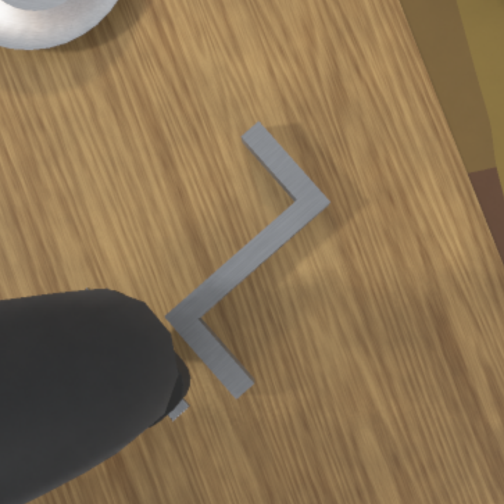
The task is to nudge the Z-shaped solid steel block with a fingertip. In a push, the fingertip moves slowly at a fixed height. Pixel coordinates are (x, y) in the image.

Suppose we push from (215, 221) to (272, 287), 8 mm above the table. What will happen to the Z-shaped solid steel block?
It slides along with almost no turn.
